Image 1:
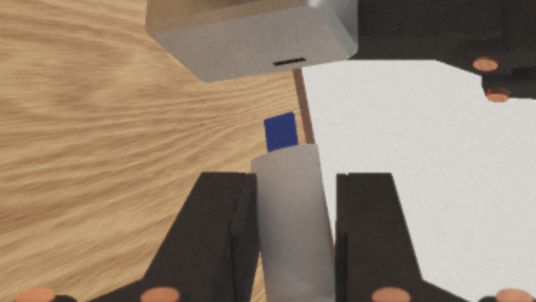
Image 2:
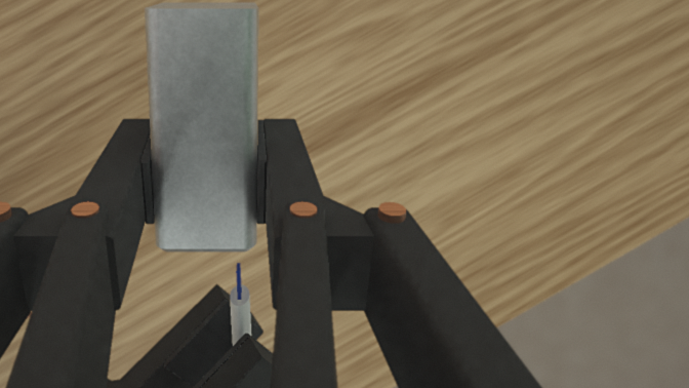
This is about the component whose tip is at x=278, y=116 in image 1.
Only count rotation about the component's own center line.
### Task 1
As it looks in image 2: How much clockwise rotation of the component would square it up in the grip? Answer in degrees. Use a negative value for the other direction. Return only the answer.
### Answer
-21
